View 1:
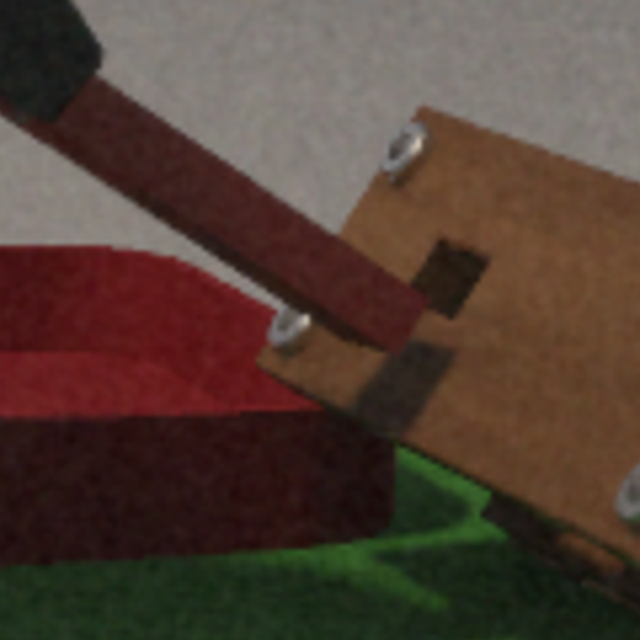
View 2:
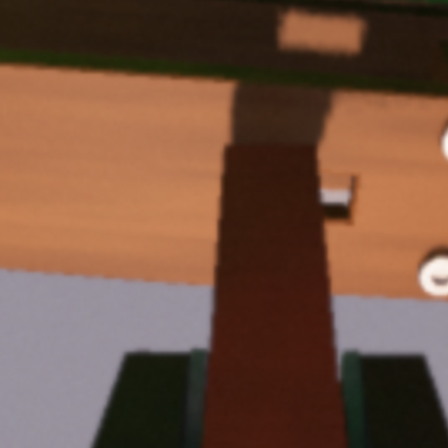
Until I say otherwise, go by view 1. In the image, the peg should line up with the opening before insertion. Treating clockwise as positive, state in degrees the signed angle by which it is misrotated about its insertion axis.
-5°
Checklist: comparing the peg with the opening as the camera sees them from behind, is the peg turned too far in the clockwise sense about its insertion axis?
No
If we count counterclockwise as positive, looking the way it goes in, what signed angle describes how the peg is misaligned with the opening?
5°
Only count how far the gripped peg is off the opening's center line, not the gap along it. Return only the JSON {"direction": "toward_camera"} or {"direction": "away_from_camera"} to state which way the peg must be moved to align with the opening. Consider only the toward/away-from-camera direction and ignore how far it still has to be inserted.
{"direction": "away_from_camera"}
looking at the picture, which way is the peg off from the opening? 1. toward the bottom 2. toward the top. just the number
1
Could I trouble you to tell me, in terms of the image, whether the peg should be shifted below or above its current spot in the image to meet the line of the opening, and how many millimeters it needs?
Above, 6.5 mm
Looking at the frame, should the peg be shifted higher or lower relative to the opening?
Higher
